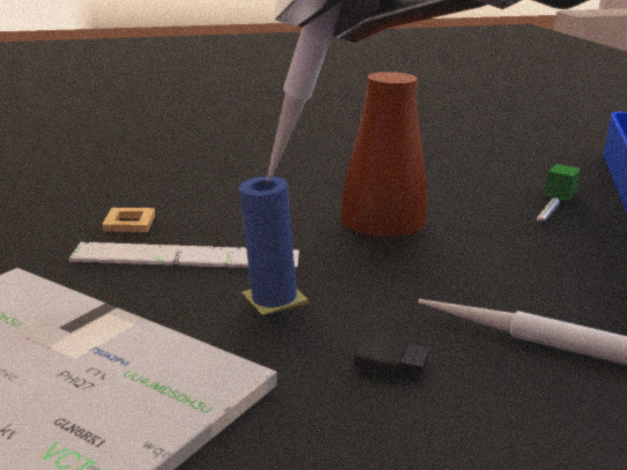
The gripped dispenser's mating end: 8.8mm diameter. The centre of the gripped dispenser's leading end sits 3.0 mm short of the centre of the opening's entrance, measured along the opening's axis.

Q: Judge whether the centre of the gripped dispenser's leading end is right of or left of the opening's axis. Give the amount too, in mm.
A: 2.4 mm right
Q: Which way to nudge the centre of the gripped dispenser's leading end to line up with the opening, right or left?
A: left
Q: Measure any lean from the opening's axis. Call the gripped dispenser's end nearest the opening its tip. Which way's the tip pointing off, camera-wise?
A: Away from the camera.
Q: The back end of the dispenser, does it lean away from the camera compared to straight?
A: No
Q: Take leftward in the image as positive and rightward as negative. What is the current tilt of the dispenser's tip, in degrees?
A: 20°
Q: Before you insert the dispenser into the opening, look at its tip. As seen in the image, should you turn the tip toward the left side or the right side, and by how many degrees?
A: The right side, 20 degrees
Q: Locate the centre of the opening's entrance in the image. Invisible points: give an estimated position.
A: [263, 185]
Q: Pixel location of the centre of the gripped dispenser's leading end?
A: [268, 180]
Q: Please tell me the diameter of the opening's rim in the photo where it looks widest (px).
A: 27
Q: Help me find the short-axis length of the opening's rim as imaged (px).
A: 10
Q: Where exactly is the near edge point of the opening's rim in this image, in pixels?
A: [263, 190]
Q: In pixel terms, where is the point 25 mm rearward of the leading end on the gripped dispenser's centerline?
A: [284, 130]
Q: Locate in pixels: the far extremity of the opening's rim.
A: [263, 180]
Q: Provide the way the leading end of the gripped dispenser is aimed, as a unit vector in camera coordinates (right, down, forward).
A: [-0.31, 0.75, 0.59]
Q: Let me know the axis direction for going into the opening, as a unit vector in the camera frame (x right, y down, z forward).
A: [0.05, 0.88, 0.47]
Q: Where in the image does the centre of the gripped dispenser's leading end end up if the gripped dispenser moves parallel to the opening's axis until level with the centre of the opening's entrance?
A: [269, 186]
